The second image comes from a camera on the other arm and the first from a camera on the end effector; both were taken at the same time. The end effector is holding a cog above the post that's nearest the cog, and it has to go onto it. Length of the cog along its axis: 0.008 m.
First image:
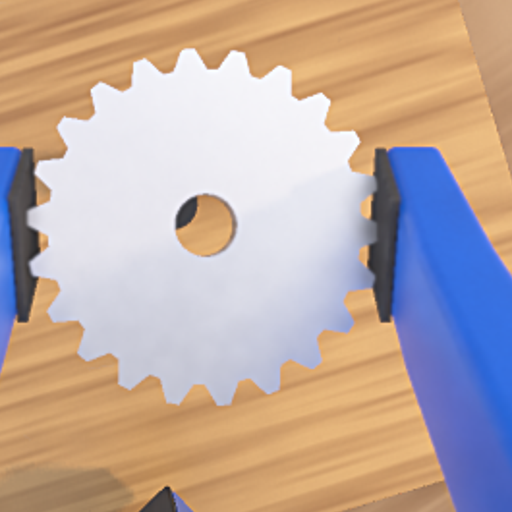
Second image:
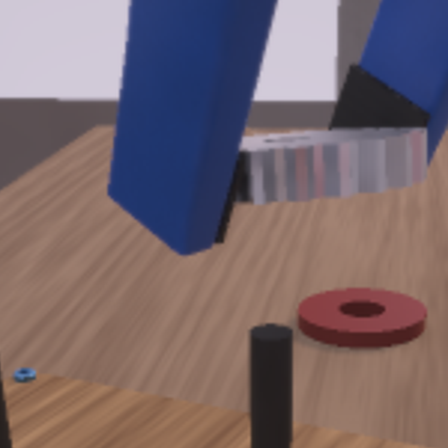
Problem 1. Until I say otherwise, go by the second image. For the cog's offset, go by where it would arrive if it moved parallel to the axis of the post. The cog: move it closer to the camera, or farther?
Closer
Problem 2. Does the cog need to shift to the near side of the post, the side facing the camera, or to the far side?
near
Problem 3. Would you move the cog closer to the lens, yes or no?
Yes
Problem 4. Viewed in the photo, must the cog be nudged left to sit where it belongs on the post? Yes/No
Yes
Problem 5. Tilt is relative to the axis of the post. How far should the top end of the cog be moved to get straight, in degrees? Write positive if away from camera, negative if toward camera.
-8°
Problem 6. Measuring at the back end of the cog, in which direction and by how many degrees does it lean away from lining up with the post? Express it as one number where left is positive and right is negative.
+4°
